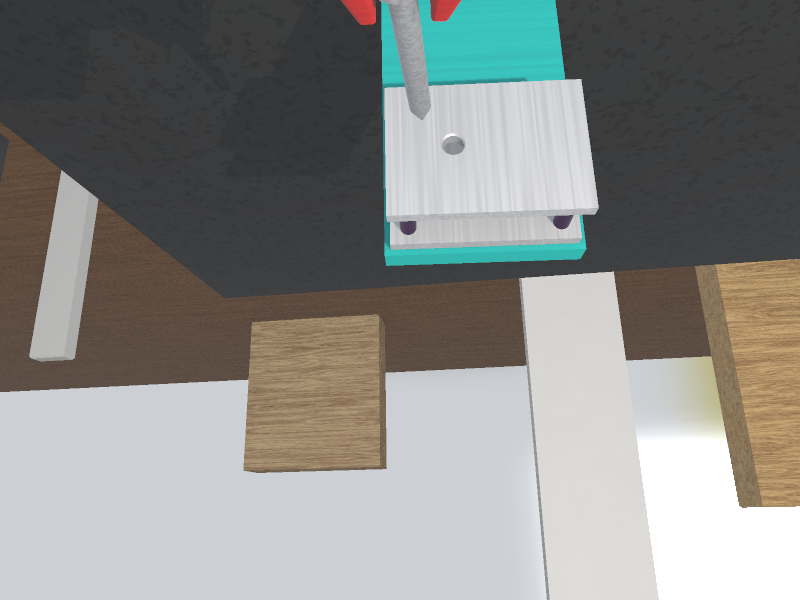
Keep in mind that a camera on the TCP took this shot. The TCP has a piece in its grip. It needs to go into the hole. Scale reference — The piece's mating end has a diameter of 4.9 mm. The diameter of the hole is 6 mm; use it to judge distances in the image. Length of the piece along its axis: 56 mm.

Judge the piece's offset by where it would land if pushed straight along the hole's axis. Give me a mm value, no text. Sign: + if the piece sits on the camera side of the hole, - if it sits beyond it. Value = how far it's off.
9

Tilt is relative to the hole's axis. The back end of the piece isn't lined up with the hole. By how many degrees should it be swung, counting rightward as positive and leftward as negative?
+2.9°

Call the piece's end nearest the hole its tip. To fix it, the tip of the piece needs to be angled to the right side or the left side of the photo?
It needs to be angled to the left side.

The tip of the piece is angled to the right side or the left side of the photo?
It is angled to the right side.

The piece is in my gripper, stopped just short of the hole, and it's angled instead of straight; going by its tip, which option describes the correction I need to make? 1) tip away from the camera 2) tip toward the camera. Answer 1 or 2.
2

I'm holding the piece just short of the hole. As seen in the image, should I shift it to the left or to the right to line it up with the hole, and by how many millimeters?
To the right, 8 mm
